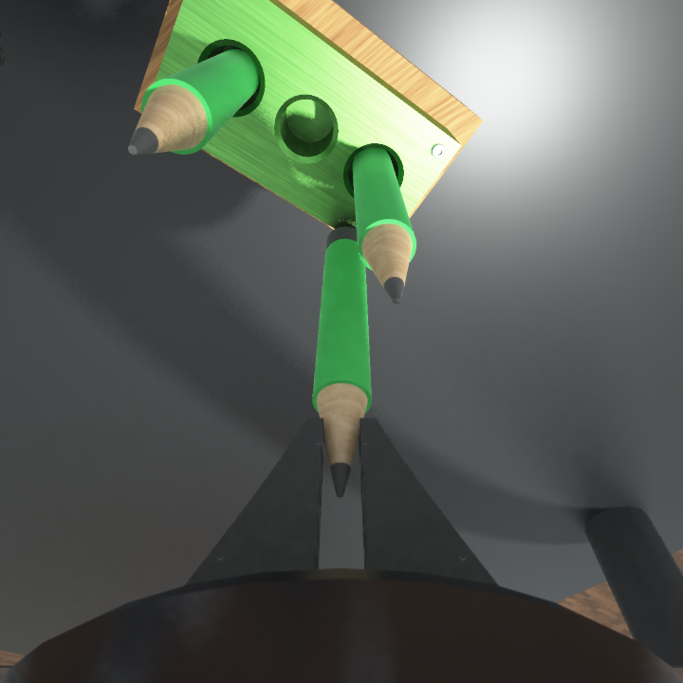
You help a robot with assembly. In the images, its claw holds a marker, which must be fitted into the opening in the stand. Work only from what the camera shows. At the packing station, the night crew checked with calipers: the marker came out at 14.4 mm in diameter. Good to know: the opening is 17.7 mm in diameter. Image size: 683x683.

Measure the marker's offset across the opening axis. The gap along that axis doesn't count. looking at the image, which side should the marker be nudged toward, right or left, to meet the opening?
left

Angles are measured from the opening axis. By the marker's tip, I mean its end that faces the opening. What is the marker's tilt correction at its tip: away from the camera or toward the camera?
The tip needs 4° away from the camera.

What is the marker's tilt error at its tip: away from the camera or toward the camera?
The tip is off by 4° toward the camera.

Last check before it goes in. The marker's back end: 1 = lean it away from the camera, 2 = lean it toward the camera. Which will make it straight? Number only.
2

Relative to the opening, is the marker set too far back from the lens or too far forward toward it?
Too far back from the lens, 37 mm.

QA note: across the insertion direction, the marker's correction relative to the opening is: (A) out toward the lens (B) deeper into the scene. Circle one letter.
A
